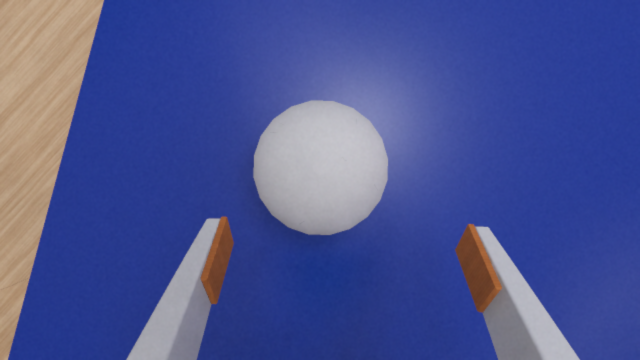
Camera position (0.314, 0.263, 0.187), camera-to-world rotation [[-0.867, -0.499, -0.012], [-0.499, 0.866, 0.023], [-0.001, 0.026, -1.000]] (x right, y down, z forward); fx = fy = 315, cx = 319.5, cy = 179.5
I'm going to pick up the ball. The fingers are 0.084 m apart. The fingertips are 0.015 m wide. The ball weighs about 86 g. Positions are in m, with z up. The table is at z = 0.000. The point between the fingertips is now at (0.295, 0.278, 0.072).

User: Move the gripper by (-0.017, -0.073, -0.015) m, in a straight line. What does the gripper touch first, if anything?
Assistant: The ball

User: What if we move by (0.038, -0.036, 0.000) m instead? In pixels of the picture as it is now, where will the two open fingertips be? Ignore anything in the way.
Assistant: (189, 92) and (422, 99)

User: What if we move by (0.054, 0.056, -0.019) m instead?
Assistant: (68, 271) and (264, 277)

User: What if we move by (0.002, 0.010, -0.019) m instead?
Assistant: (229, 239) and (426, 245)

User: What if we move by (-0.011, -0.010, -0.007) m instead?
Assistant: (272, 218) and (488, 224)

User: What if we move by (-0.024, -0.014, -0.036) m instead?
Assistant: (310, 214) and (485, 220)

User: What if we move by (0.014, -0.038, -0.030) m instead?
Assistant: (264, 131) and (447, 136)

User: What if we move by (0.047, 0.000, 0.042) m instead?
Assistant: (2, 162) and (366, 173)
